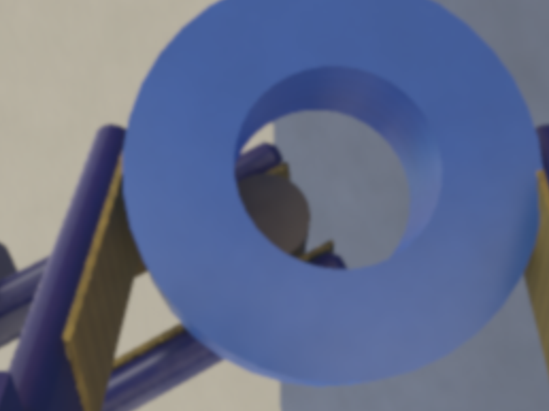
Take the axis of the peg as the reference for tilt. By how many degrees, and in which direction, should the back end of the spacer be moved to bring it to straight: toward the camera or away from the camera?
4°, away from the camera
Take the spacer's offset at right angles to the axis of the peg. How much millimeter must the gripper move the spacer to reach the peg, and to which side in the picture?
7 mm to the left
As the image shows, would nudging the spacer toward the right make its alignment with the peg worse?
Yes
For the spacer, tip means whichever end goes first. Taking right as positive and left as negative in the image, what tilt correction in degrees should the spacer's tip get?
5°
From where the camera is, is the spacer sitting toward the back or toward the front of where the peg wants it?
back
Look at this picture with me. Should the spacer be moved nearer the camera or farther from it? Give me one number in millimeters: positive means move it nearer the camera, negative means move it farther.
+2 mm
